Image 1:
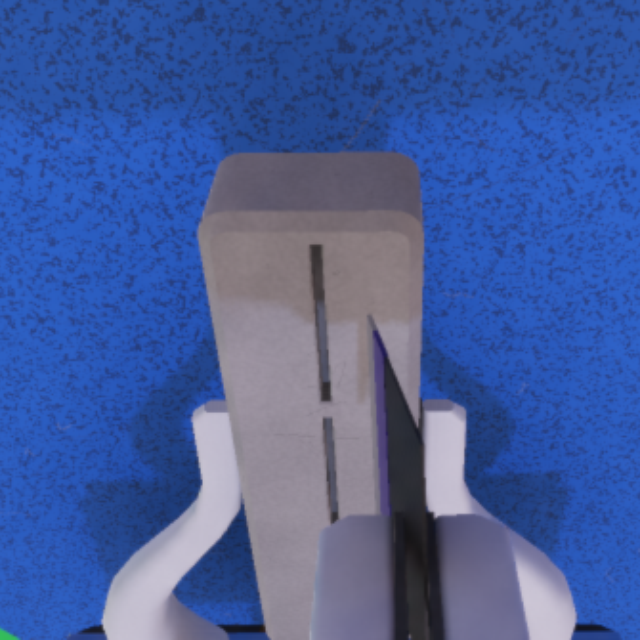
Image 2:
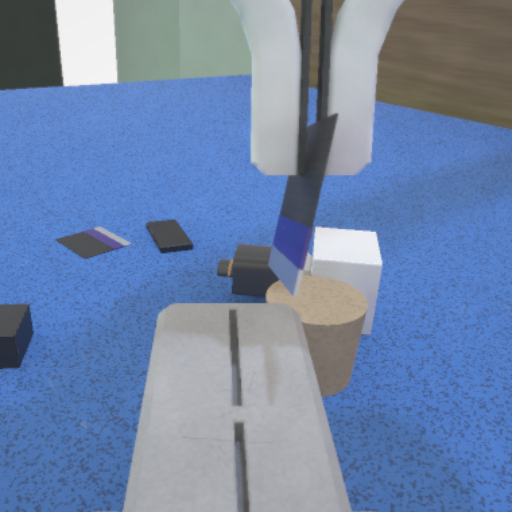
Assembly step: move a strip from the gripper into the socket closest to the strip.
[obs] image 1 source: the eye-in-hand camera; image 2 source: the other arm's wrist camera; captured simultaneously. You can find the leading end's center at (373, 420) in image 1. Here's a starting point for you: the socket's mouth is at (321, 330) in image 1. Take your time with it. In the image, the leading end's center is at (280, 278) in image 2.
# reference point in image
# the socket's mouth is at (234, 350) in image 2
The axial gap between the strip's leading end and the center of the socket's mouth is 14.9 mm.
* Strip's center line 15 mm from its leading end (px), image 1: (400, 501)
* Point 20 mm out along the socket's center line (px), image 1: (310, 452)
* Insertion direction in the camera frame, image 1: [0.00, -0.56, 0.83]
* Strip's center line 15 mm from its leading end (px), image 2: (300, 190)
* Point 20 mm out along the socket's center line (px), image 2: (236, 249)
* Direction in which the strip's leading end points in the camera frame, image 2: [-0.20, 0.97, 0.16]
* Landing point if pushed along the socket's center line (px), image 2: (276, 352)
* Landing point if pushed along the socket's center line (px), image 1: (374, 333)
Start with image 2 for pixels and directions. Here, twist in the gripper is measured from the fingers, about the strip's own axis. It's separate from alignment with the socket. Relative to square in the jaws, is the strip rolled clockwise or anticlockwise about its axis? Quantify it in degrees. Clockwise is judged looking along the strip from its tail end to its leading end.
2° anticlockwise
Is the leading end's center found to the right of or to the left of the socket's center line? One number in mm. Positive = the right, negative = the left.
7
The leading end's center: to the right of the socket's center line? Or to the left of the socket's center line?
Right
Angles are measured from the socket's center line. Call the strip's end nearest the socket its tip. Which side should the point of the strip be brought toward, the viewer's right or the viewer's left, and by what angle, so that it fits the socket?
The viewer's right, 10°
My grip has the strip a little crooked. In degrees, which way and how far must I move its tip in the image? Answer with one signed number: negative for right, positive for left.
-10°
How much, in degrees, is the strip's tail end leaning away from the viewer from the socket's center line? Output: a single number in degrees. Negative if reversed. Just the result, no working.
18
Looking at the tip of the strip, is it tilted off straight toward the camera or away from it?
Toward
